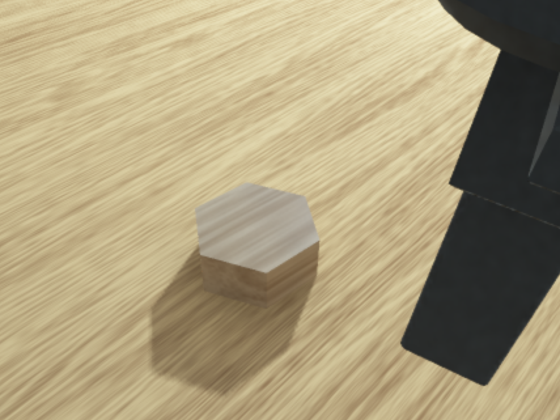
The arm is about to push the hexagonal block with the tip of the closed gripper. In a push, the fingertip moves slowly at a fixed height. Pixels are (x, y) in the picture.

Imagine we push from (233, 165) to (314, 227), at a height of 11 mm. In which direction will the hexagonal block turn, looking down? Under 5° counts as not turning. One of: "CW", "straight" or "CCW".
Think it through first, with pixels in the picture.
In the picture, it goes mostly right.
The center of mass is at (256, 242).
The push's line passes above the center of mass.
Pushing right, above the center of mass, turns it clockwise.
Answer: CW
